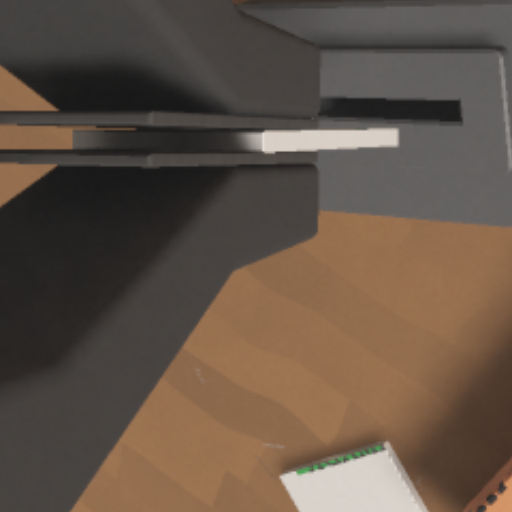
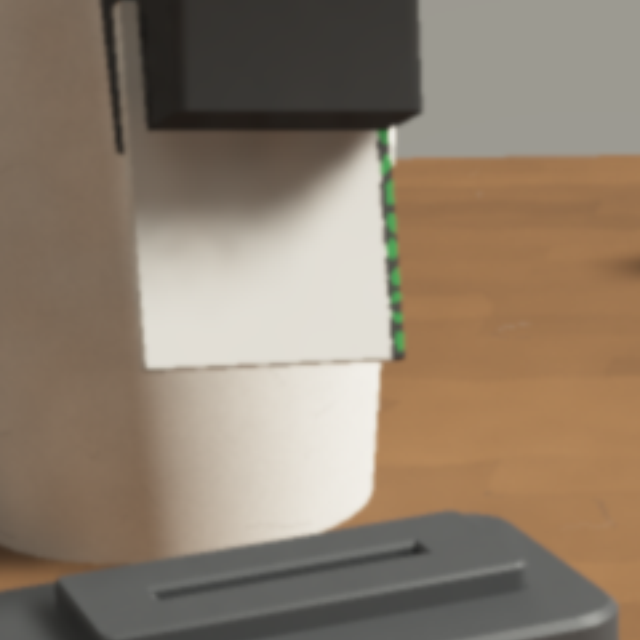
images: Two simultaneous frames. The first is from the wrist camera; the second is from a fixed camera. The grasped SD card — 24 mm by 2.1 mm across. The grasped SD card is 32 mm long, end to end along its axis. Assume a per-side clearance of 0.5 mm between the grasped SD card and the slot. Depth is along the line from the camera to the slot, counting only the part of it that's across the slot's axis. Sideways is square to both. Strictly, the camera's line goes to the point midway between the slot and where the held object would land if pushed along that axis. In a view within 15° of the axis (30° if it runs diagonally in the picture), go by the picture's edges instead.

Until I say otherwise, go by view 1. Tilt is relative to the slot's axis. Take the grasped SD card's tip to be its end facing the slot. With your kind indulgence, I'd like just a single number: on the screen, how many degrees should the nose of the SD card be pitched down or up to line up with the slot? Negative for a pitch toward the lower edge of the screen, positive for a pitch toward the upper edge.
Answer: +13°

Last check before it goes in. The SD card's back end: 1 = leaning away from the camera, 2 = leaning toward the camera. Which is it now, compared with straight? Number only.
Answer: 2

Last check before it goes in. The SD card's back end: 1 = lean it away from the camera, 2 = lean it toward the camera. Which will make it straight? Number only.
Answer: 1

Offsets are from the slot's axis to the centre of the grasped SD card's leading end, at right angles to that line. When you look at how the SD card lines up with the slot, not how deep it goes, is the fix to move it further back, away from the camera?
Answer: Yes

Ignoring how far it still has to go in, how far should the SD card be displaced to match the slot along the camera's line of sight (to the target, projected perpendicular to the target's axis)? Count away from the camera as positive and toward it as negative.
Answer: +1.4 mm

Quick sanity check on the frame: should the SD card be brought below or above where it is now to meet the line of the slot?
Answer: Below

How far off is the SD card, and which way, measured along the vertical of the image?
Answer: 1.4 mm toward the top
